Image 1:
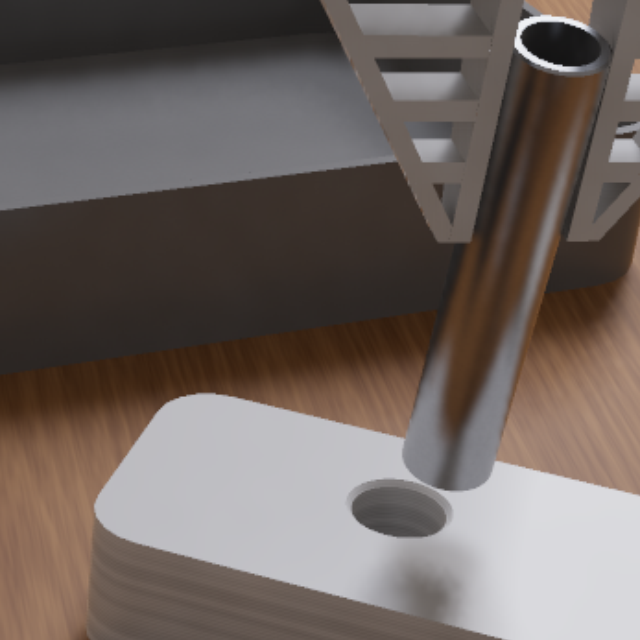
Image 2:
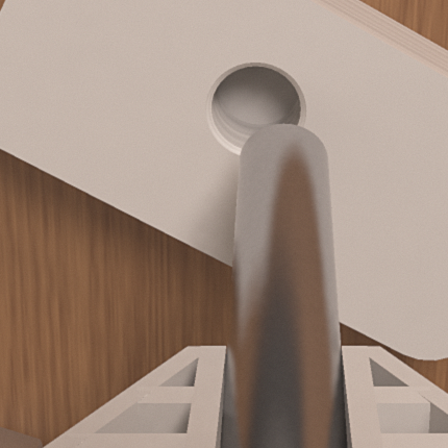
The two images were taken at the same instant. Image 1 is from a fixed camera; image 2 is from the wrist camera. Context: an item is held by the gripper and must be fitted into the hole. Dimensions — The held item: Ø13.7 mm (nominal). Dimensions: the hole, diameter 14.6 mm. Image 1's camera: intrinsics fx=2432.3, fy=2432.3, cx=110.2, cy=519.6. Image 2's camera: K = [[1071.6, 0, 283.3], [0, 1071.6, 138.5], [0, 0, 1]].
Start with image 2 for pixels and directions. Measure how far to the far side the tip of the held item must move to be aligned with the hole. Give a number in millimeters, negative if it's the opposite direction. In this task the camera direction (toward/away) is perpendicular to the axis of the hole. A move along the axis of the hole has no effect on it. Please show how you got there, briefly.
Image 2: tip at [283, 162], hole at [255, 111]
Image 1: tip at [447, 459], hole at [399, 507]
Let g be the gap along the axis, d the offset away from image 2's camera, and s the offset to the right in image 2
s ≈ 4.9 mm
In image 2 it looks 7.3 mm out along the axis: 0.33 g + 0.94 d - 0.04 s = 7.3
In image 1 it looks 8.1 mm out along the axis: 0.84 g - 0.52 d + 0.15 s = 8.1
Solving: g = 11.3 mm, d = 4.0 mm
Answer: -4.0
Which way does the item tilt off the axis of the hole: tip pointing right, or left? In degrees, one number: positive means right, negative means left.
-1
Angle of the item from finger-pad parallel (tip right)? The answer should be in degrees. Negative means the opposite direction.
0
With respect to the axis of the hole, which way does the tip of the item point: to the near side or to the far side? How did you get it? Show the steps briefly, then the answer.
If it were straight, the item would be seen about 22° from end-on
It's seen about 32° from end-on
Its back end leans 32 - 22 = 10° to the far side, so its tip points to the near side
Answer: near side
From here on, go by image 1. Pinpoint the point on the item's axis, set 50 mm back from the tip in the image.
[521, 187]
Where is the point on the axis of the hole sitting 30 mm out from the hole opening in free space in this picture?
[426, 336]
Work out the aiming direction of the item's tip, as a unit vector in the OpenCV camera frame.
[-0.10, 0.72, 0.69]
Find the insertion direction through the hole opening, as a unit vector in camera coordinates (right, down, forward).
[-0.07, 0.83, 0.55]
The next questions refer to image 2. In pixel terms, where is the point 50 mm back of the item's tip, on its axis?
[283, 397]
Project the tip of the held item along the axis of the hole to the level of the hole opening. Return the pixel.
[284, 136]
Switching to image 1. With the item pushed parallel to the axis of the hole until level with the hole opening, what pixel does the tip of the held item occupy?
[436, 522]
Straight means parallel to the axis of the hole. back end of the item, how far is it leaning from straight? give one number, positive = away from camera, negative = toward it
-10°
